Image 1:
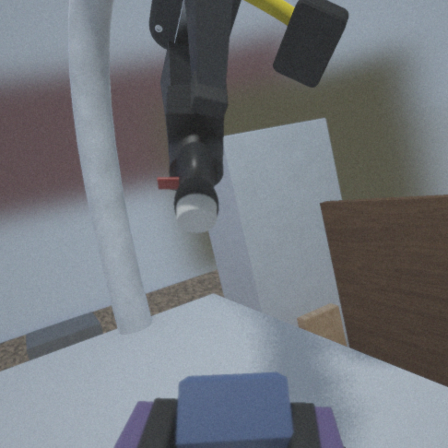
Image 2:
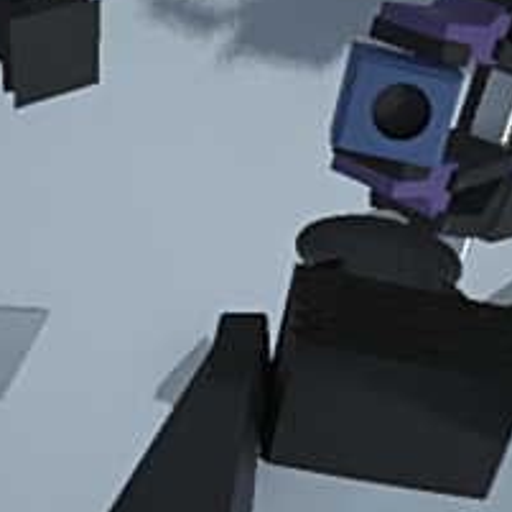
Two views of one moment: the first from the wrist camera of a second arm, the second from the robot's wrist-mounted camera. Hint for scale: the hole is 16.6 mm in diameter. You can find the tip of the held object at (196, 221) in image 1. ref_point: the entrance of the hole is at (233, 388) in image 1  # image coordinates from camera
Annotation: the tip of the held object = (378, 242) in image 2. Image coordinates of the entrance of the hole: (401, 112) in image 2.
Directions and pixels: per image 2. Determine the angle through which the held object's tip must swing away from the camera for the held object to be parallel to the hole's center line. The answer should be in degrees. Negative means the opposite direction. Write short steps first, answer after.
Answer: Tip at (378, 242)
50 mm back along its center line: (391, 374)
If it were straight, that would be at (400, 371)
The difference has a component of 1.7 px away from the camera
At about 5.32 px/mm, that's 1.7 / 5.32 = 0.3 mm
Its tail end leans asin(0.3 / 50) = 0° that way
So: 0
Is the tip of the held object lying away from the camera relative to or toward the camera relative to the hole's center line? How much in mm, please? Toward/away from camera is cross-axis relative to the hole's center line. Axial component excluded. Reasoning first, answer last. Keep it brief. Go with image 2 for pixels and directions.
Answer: Image 2: tip at (378, 242), hole at (401, 112)
Image 1: tip at (196, 221), hole at (233, 388)
Let g be the gap along the axis, d the offset away from image 2's camera, and s the offset to the right in image 2
s ≈ -12.6 mm
In image 2 it looks 23.9 mm out along the axis: 0.29 g + 0.95 d + 0.08 s = 23.9
In image 1 it looks 60.4 mm out along the axis: 0.96 g + 0.14 d + 0.24 s = 60.4
Solving: g = 65.1 mm, d = 6.3 mm
So: 6.3 mm away
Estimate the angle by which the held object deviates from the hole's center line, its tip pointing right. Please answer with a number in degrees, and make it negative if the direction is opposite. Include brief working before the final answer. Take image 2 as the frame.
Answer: Tip at (378, 242)
50 mm back along its center line: (391, 374)
If it were straight, that would be at (400, 371)
The difference has a component of 9.8 px left
At about 6.29 px/mm, that's 9.8 / 6.29 = 1.6 mm
Its tail end leans asin(1.6 / 50) = 2° that way, so its tip points right
So: 2
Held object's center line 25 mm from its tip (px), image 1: (196, 174)
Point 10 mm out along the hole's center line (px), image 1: (231, 353)
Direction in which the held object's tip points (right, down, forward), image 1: [0.09, 0.78, -0.62]
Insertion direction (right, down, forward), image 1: [0.07, 0.79, -0.61]
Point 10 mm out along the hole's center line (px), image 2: (405, 122)
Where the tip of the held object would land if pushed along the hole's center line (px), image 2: (361, 144)
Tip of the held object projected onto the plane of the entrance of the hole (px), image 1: (193, 398)
